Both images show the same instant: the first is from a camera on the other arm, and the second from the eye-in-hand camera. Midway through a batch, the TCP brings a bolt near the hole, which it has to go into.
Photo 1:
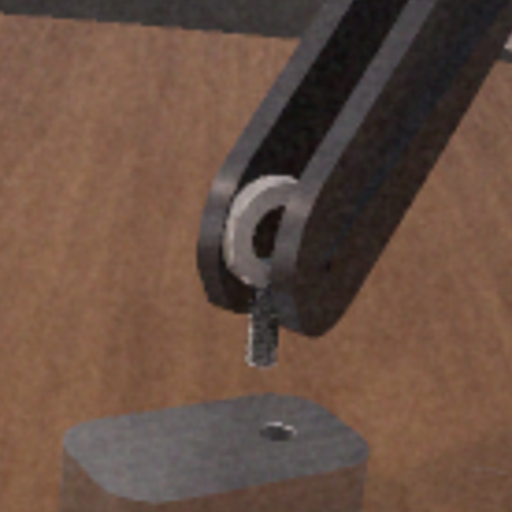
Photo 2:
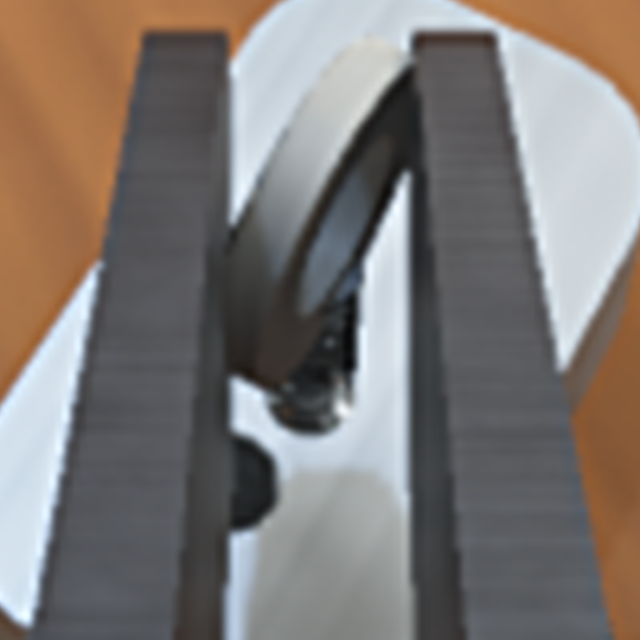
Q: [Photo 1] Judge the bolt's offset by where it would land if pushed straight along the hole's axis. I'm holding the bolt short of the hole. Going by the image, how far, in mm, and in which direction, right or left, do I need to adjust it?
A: 3 mm, right
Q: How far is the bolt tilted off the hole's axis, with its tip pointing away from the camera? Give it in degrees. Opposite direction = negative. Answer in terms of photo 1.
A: -0.3
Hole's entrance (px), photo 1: [277, 432]
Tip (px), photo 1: [260, 362]
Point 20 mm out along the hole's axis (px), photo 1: [296, 286]
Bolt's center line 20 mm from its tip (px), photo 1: [276, 210]
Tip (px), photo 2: [309, 397]
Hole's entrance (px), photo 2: [229, 481]
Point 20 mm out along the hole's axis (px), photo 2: [222, 284]
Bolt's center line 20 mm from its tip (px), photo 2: [320, 174]
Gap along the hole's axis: 9 mm
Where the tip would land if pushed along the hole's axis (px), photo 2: [307, 477]
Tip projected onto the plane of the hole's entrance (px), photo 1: [252, 424]
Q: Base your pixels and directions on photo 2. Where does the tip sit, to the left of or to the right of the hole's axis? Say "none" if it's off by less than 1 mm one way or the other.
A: Right
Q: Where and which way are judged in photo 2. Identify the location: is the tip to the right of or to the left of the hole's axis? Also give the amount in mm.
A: Right, 4 mm
